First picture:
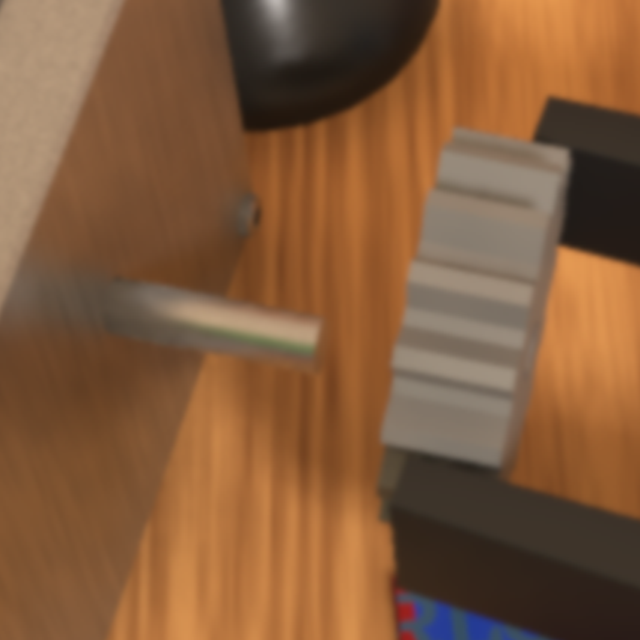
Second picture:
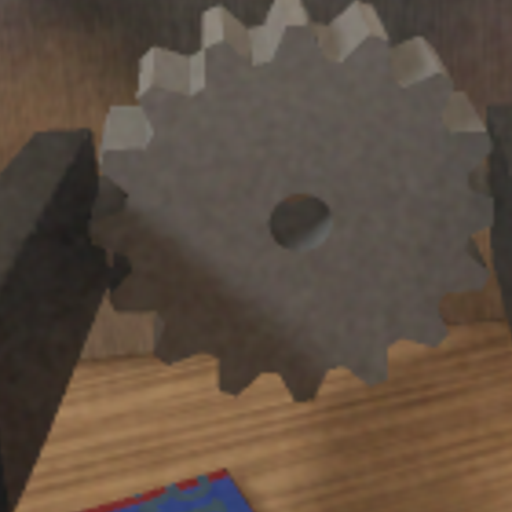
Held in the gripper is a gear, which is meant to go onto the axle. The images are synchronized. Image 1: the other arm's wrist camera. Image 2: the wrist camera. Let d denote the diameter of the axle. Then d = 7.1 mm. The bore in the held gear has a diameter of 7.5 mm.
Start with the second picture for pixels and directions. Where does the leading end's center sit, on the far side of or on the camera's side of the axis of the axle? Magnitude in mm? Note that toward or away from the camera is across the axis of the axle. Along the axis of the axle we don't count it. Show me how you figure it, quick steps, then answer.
The second picture: leading end at [291, 175], axle at [255, 156]
The first picture: leading end at [419, 328], axle at [321, 346]
Let g be the gap along the axis, d the offset away from the second picture's camera, and s the offset to the right in the second picture
s ≈ 4.6 mm
In the second picture it looks 2.6 mm out along the axis: 0.33 g + 0.94 d - 0.04 s = 2.6
In the first picture it looks 11.5 mm out along the axis: 0.98 g + 0.18 d + 0.12 s = 11.5
Solving: g = 11.4 mm, d = -1.0 mm
Final answer: Camera's side, 1.0 mm

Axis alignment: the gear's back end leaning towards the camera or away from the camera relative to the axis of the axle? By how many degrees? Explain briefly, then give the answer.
If it were straight, the gear would be seen about 20° from end-on
It's seen about 24° from end-on
Its back end leans 24 - 20 = 4° away from the camera, so its leading end points towards the camera
Final answer: Away, 4°

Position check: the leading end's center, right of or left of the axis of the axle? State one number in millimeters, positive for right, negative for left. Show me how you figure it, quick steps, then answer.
Leading end at [291, 175], axle at [255, 156]
Gap along the axis ≈ 11.4 mm
Pushed straight on, it lands at [288, 147]
Its miss has a component of 33.9 px right
Scale that way ≈ 7.35 px/mm
Offset = 33.9 / 7.35 = 4.6 mm
Final answer: 4.6

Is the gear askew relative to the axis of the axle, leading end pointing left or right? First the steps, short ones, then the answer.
Leading end at [291, 175]
10 mm back along its center line: [298, 208]
If it were straight, that would be at [294, 203]
The difference has a component of 2.9 px right
At about 8.28 px/mm, that's 2.9 / 8.28 = 0.4 mm
Its back end leans asin(0.4 / 10) = 2° that way, so its leading end points left
Final answer: Left
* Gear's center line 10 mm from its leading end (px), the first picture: [498, 345]
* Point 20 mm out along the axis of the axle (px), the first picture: [478, 377]
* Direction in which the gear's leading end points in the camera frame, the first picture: [-0.98, -0.20, 0.01]
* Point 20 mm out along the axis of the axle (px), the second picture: [257, 210]
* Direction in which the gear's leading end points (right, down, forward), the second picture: [-0.13, -0.33, 0.94]
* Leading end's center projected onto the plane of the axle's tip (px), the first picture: [330, 311]

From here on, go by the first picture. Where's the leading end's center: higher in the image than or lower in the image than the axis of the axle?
Higher
